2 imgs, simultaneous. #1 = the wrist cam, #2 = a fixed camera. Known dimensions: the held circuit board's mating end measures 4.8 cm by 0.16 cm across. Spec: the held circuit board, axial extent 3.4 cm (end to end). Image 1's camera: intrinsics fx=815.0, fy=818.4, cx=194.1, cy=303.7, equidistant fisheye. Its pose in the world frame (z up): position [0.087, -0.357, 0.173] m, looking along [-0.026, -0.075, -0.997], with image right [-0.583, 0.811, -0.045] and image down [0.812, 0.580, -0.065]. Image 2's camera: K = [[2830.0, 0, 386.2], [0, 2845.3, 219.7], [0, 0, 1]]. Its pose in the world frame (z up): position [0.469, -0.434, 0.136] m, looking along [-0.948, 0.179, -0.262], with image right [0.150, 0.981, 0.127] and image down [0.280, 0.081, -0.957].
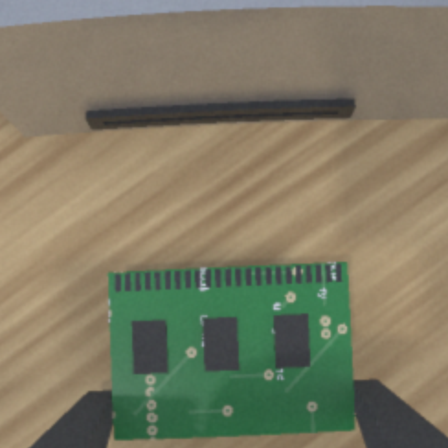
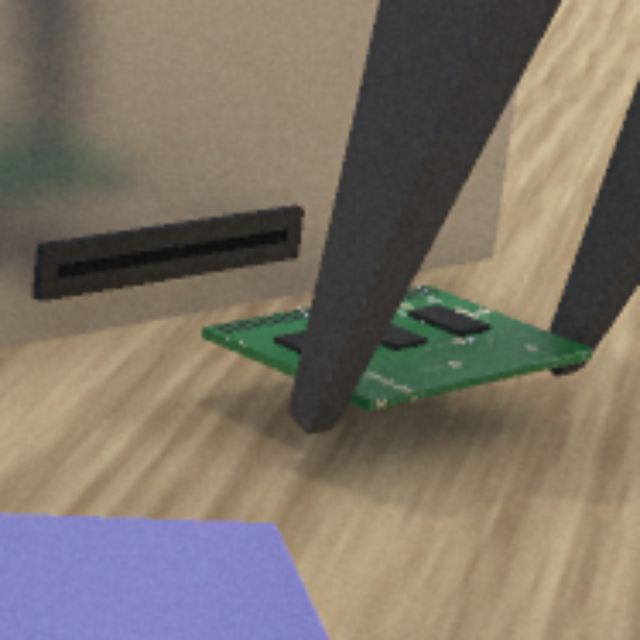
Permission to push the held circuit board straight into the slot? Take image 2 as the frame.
Yes. It's lined up and straight, so guide it straight in.
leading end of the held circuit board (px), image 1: (227, 267)
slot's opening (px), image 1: (220, 116)
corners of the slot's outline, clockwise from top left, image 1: (102, 122), (338, 111), (337, 114), (104, 125)
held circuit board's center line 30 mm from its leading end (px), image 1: (234, 418)
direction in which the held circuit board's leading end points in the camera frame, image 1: [-0.04, -1.00, 0.07]
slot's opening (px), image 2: (177, 252)
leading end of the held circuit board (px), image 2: (318, 309)
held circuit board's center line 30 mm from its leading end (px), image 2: (468, 371)
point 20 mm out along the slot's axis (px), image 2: (266, 289)
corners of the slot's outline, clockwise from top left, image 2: (58, 264), (288, 228), (286, 241), (57, 278)
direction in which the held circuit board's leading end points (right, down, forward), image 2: [-0.72, -0.27, 0.64]
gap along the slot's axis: 31 mm
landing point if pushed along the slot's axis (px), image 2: (177, 251)
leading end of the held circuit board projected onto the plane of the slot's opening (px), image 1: (220, 116)
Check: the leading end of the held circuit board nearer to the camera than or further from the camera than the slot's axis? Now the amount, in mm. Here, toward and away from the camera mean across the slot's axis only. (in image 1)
0 mm
